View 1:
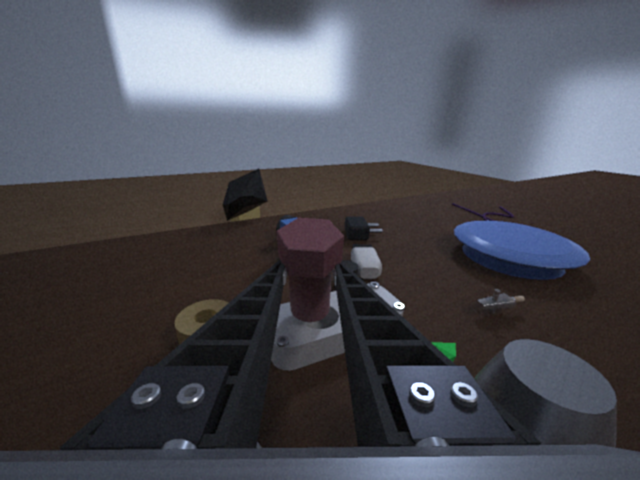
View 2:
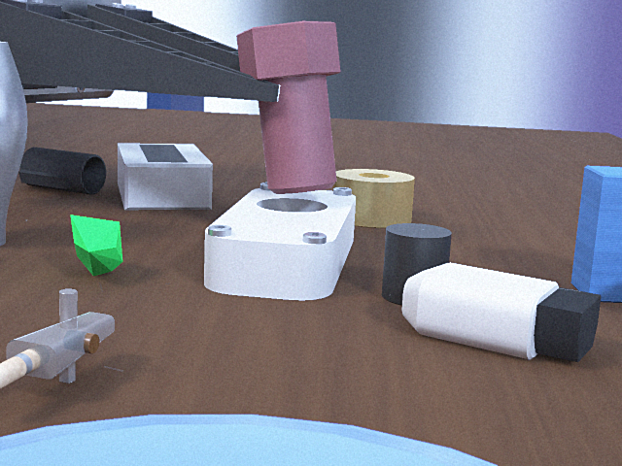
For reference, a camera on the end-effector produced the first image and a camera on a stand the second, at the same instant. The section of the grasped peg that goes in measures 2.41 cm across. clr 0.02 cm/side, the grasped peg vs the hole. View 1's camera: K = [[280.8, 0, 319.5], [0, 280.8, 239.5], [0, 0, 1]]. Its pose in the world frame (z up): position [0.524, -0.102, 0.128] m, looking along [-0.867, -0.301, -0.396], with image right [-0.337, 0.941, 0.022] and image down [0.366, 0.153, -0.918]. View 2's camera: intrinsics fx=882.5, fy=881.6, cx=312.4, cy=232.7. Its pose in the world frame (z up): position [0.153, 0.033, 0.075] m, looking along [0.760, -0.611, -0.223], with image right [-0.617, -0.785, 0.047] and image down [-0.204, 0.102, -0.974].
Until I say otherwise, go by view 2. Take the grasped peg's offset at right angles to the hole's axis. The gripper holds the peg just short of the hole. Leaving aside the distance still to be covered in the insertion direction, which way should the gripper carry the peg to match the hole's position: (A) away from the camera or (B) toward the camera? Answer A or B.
B
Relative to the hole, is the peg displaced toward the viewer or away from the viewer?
Away from the viewer
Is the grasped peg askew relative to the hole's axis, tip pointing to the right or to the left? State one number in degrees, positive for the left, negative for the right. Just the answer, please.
-9
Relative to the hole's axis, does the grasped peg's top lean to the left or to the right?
left
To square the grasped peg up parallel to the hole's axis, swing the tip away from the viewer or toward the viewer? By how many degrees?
away, 6°
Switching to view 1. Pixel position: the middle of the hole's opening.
[319, 315]
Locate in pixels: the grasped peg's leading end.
[310, 308]
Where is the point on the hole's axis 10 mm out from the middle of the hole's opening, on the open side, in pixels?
[319, 302]
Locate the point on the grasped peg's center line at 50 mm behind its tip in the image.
[310, 241]
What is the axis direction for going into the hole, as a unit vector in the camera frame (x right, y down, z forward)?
[-0.02, 0.92, 0.40]
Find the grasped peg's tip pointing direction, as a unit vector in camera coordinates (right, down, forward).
[-0.02, 0.83, 0.56]
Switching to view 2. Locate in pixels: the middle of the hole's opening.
[292, 205]
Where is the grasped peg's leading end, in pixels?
[303, 190]
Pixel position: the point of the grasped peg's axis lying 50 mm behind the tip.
[287, 44]
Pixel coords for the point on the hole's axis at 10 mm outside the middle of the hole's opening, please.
[293, 176]
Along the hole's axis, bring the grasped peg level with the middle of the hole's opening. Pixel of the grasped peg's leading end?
[302, 203]
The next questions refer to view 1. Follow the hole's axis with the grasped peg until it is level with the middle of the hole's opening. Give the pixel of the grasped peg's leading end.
[310, 314]
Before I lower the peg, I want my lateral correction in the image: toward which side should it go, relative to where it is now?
The right.
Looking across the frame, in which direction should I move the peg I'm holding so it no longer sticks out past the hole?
To the right.
